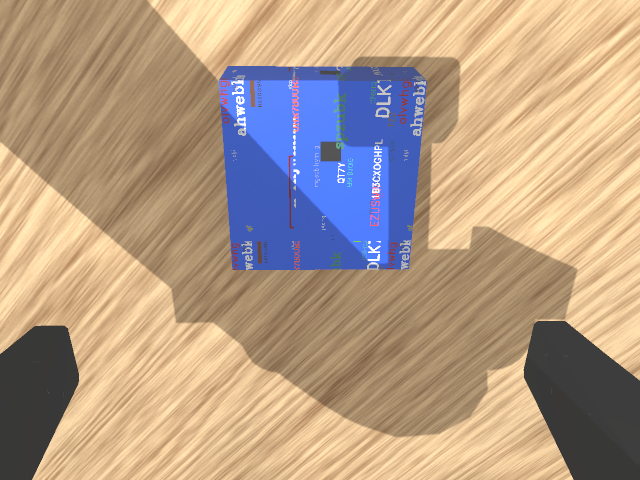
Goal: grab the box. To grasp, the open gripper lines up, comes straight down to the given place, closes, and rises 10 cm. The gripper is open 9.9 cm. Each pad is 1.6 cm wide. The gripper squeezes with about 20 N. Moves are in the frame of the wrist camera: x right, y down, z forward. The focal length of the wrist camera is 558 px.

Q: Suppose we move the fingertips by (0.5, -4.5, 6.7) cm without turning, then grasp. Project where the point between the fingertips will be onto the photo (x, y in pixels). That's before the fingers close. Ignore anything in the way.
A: (325, 176)

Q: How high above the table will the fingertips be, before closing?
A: 3.0 cm

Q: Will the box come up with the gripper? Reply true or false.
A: false

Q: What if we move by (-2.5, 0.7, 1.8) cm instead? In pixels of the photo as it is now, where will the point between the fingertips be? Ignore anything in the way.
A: (203, 363)

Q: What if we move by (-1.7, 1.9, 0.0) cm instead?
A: (226, 435)

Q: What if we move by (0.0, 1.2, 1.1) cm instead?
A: (305, 390)

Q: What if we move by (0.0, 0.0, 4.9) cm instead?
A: (308, 317)
